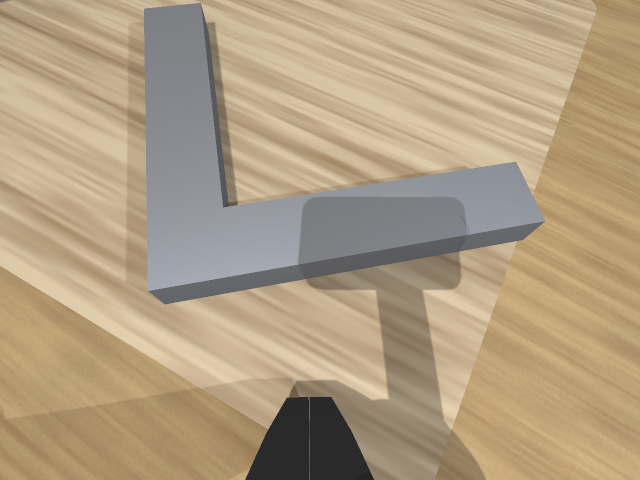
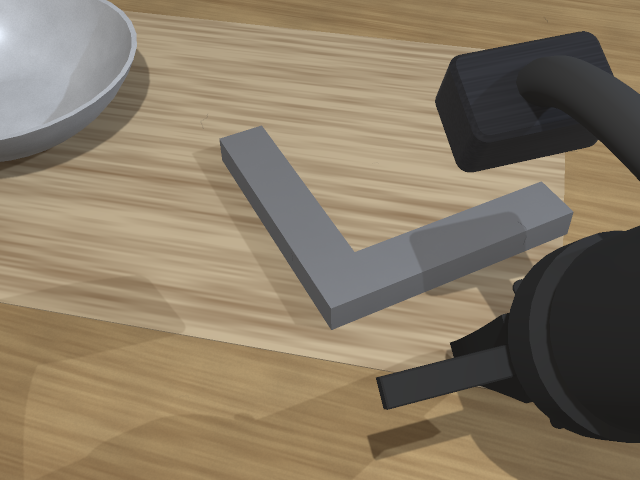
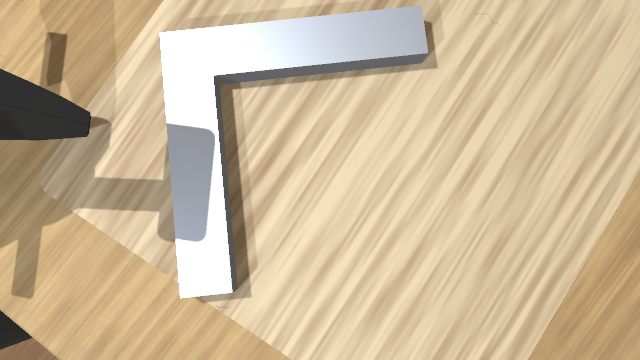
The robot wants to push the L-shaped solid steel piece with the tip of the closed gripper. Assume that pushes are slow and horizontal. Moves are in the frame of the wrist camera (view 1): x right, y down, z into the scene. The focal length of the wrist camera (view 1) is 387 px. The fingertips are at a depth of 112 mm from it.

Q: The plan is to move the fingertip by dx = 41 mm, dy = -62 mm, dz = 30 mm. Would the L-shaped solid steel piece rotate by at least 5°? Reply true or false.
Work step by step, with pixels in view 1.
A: The push goes from (309, 417) to (424, 212).
In view 1, it goes mostly up.
The center of mass is at (267, 171).
The push's line passes right of the center of mass.
Pushing up, right of the center of mass, turns it counterclockwise.
Answer: true
